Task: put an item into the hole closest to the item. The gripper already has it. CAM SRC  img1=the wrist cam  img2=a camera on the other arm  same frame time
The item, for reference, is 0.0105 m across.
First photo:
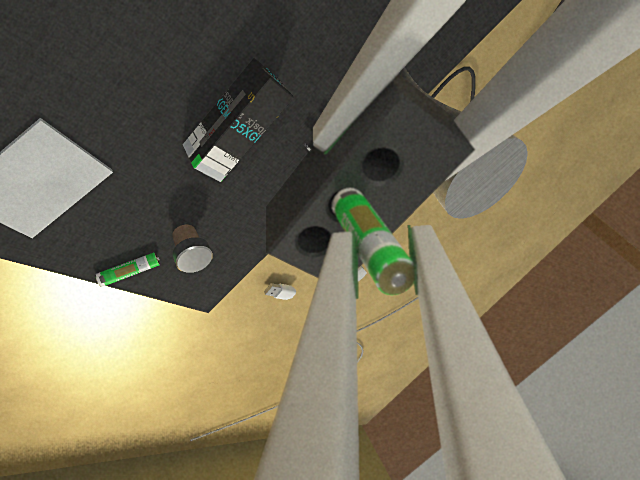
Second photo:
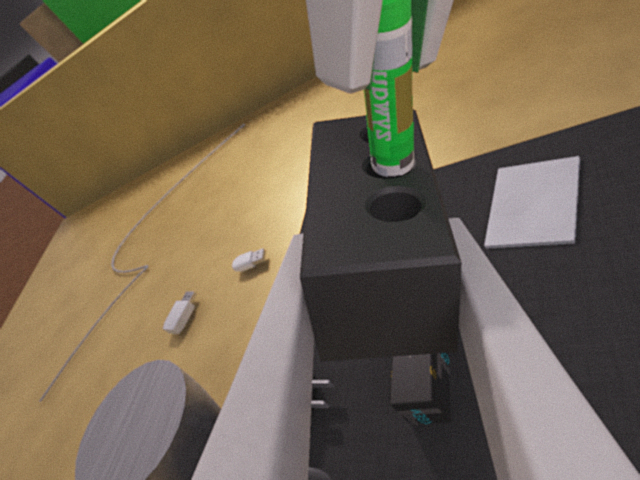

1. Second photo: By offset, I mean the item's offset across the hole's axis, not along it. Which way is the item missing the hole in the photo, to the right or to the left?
It's missing it to the right.
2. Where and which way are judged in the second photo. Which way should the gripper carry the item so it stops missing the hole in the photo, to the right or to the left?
It should carry it to the left.
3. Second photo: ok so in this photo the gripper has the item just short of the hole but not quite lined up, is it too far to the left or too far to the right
too far to the right
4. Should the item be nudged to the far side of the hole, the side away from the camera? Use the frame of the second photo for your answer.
Yes
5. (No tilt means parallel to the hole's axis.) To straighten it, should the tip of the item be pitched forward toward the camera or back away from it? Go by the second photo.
The tip should be pitched forward toward the camera.
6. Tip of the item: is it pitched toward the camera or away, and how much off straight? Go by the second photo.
Away, 11.6°
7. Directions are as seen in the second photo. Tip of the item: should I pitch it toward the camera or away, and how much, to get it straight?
Toward, 11.6°
